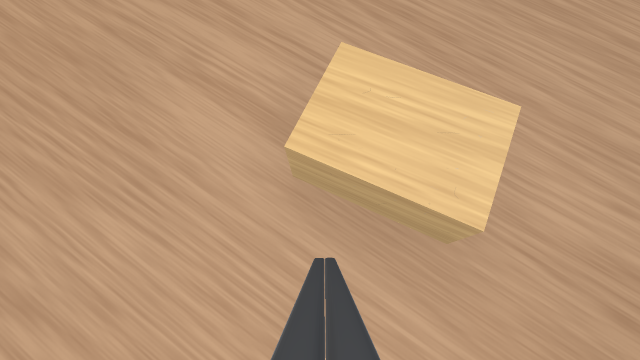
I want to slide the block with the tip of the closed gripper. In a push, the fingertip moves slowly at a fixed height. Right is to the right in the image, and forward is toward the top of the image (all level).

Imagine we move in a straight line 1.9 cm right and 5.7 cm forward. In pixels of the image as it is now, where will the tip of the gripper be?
(370, 119)

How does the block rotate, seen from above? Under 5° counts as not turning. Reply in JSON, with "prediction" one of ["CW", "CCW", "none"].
{"prediction": "CW"}
